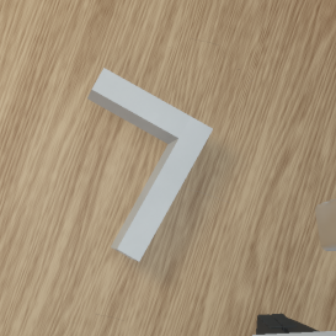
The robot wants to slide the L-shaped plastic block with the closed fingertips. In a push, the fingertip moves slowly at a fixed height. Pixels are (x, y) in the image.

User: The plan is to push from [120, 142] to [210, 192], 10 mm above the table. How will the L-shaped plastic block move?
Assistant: It slides along with almost no turn.
